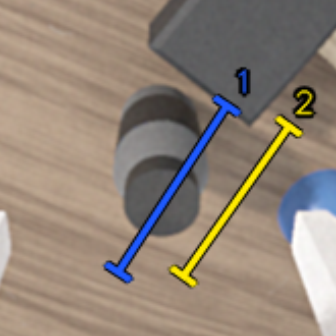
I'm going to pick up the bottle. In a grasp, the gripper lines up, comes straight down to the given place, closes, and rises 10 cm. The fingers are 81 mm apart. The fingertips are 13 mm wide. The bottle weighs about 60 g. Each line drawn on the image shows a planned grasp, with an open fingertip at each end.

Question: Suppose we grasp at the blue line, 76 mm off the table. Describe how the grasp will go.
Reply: It's held firmly, and lifts cleanly.
